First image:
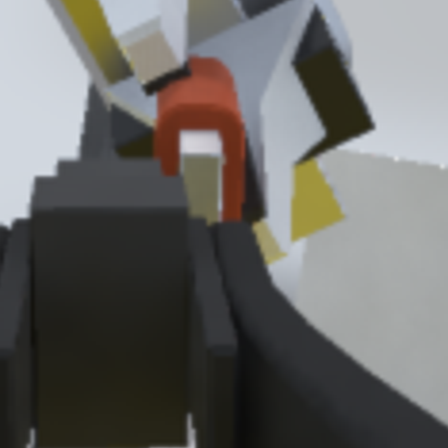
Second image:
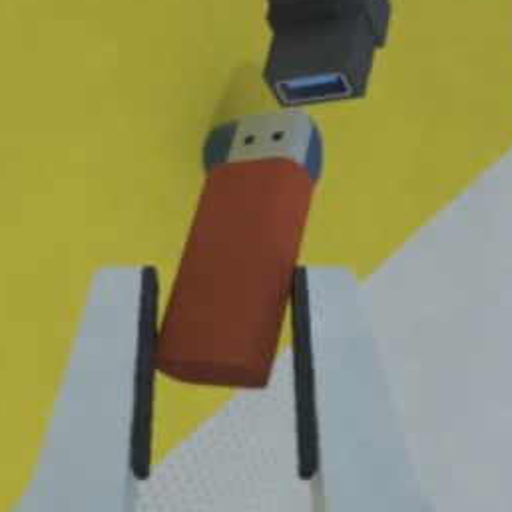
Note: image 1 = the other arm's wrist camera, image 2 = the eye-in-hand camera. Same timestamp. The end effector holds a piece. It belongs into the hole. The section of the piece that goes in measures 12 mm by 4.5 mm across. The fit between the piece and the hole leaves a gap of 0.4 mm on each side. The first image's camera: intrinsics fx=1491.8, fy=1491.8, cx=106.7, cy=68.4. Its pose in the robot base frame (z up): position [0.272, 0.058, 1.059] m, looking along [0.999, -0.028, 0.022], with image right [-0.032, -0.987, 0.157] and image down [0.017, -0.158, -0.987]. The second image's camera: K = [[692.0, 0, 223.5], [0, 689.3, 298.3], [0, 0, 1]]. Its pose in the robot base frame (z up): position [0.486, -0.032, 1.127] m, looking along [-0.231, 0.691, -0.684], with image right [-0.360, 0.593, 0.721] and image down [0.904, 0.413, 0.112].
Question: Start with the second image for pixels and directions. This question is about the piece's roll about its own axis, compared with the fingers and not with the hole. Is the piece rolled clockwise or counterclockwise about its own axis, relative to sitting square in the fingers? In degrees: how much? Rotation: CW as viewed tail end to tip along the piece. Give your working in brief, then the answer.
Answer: Across its tip, its midline runs from (245, 124) to (308, 114)
Square in the fingers, that would run from (241, 113) to (311, 126)
So it's rolled about 29° counterclockwise
=> 29 deg counterclockwise

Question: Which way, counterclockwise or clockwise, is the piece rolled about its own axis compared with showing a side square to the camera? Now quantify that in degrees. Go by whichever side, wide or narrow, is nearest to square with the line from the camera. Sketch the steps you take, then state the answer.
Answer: Across its tip, its midline runs from (245, 124) to (308, 114)
Square to the camera, that would run from (241, 110) to (310, 129)
So it's rolled about 35° counterclockwise
=> 35 deg counterclockwise

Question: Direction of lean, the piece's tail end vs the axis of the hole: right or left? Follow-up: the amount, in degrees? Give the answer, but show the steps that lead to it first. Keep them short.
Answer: Tip at (276, 120)
30 mm back along its center line: (234, 274)
If it were straight, that would be at (238, 278)
The difference has a component of 4.4 px left
At about 6.54 px/mm, that's 4.4 / 6.54 = 0.7 mm
Its tail end leans asin(0.7 / 30) = 1° that way, so its tip points right
=> 1 deg left

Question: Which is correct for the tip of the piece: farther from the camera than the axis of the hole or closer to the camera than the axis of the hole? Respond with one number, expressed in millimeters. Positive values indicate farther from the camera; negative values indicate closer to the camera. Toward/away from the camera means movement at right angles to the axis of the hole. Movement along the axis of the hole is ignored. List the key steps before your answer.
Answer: The second image: tip at (276, 120), hole at (312, 88)
The first image: tip at (199, 209), hole at (109, 245)
Let g be the gap along the axis, d the offset away from the second image's camera, and s the offset to the right in the second image
s ≈ -5.1 mm
In the second image it looks 6.2 mm out along the axis: 0.78 g + 0.63 d + 0.01 s = 6.2
In the first image it looks 9.5 mm across the axis (right is positive): -0.87 d - 0.5 s = 9.5
Solving: g = 14.5 mm, d = -8.0 mm
=> -8.0
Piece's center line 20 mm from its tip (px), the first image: (197, 164)
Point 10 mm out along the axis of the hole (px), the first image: (109, 218)
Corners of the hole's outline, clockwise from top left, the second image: (276, 83), (340, 73), (349, 92), (287, 101)
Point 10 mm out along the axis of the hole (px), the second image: (303, 132)
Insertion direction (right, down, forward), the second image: [0.22, -0.91, 0.35]
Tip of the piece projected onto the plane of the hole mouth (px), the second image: (292, 53)
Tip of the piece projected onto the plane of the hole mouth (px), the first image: (209, 248)

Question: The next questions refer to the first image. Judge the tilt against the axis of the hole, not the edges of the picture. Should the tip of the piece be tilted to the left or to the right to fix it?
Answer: The tip should be tilted to the right.

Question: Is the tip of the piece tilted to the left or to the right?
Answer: The tip is tilted to the left.
